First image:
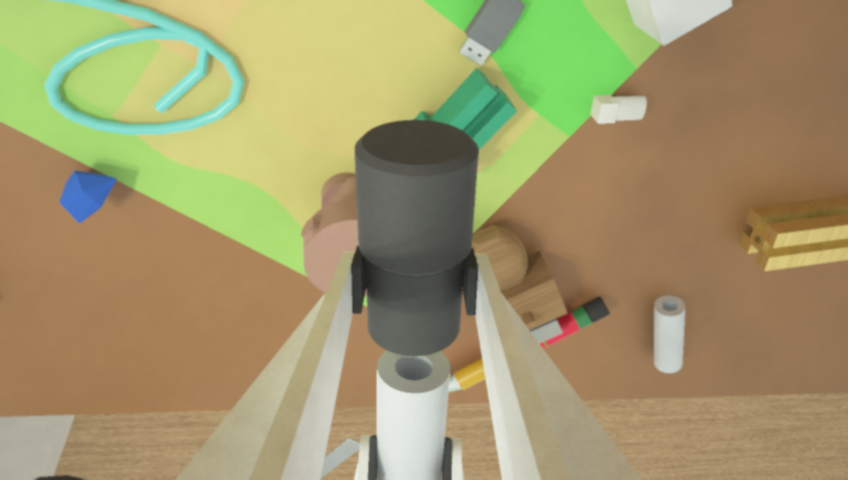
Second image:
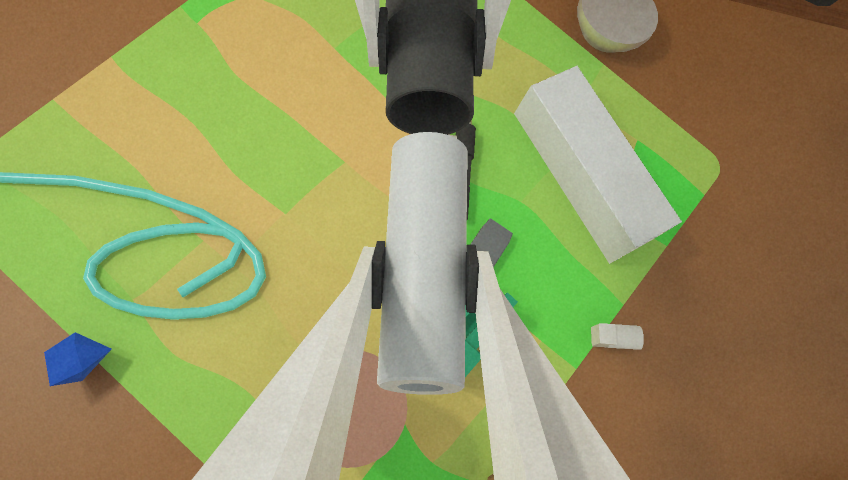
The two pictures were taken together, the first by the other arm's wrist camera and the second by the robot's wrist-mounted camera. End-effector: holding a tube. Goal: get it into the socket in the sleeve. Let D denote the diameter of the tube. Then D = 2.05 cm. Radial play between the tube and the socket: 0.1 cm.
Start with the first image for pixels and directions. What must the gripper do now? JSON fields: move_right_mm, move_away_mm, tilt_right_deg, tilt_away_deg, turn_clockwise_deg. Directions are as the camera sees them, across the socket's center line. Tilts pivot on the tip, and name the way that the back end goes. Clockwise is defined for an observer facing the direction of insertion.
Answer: {"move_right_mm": -0.2, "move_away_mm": 2.0, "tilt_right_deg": 1, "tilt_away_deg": 1, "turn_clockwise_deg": 0}
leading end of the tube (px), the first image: (413, 366)
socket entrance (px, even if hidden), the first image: (413, 325)
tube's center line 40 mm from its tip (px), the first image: (409, 461)
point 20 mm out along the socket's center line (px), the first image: (413, 378)
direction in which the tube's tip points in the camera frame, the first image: [0.04, -0.85, -0.53]
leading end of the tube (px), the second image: (429, 152)
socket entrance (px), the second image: (429, 114)
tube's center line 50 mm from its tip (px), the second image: (422, 333)
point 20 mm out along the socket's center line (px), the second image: (428, 177)
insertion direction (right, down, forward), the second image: [0.02, -0.93, 0.37]
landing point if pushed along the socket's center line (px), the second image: (430, 110)
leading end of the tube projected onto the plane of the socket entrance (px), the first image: (414, 330)
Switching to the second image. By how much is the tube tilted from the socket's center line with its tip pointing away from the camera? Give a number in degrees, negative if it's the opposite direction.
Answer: +1
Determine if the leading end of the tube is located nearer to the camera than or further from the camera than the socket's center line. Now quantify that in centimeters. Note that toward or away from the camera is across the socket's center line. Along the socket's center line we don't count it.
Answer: nearer, 0.2 cm
